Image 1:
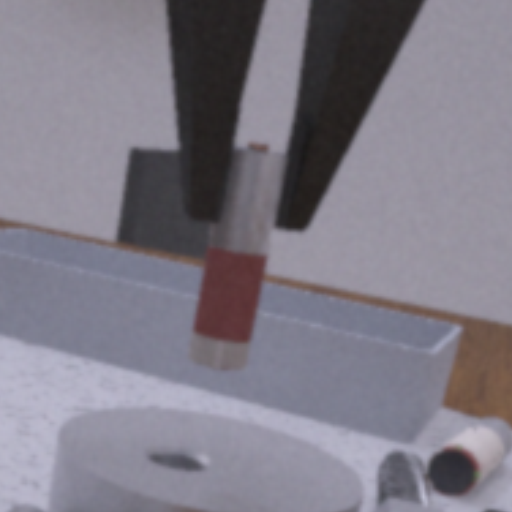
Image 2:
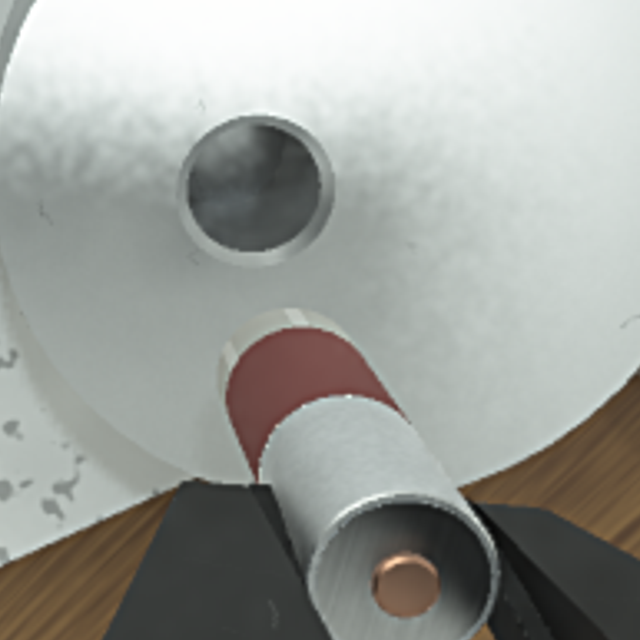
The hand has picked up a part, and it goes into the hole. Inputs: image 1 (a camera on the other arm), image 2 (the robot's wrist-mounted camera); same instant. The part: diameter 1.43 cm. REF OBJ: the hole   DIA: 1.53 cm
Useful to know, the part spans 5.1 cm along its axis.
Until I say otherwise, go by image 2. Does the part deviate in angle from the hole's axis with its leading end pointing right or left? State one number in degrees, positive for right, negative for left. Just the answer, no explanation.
0

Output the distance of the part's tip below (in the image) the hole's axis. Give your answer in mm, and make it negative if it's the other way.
13
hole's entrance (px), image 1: (177, 458)
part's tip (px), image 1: (216, 362)
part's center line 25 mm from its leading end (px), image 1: (236, 259)
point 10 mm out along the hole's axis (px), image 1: (184, 422)
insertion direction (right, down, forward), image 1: [-0.15, 0.93, 0.32]
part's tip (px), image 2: (287, 374)
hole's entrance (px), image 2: (255, 191)
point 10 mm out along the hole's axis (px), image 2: (269, 211)
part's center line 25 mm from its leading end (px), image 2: (336, 462)
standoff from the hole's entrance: 29 mm
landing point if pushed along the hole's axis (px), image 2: (243, 296)
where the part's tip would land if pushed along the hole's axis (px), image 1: (194, 476)
